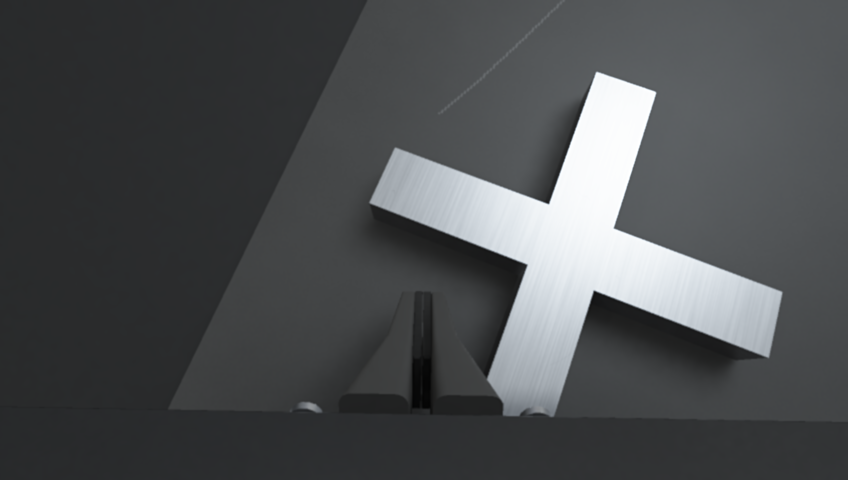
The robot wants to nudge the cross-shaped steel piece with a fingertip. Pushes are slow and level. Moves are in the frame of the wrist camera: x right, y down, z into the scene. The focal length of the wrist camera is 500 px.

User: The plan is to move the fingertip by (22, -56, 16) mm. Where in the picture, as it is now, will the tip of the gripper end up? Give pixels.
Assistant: (498, 115)

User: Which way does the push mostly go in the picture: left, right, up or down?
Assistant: up

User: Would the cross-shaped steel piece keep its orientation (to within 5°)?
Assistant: No.
